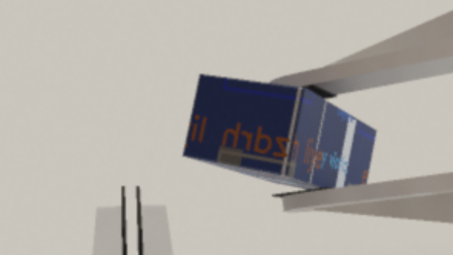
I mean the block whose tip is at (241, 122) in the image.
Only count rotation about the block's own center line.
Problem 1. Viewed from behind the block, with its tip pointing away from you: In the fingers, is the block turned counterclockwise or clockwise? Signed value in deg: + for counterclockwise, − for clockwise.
19
